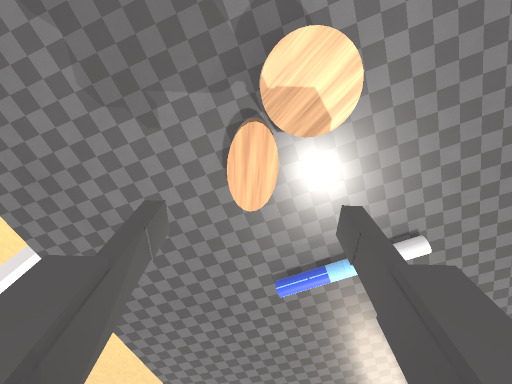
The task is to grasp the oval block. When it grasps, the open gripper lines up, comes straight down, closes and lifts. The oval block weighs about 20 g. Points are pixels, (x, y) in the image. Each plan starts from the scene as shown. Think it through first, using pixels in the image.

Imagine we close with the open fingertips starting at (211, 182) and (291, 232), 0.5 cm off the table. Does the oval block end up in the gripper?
Way in: clear.
The fingers overlap it by 1.2 cm from their tips.
They only catch its edge, so the first finger pushes it aside.
Answer: No

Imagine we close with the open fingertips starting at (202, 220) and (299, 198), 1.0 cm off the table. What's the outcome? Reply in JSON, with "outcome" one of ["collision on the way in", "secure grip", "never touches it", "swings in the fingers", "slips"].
Way in: clear.
The fingers overlap it by 0.6 cm from their tips.
They meet a corner or a slope.
That's too steep for friction to hold.
Answer: {"outcome": "slips"}
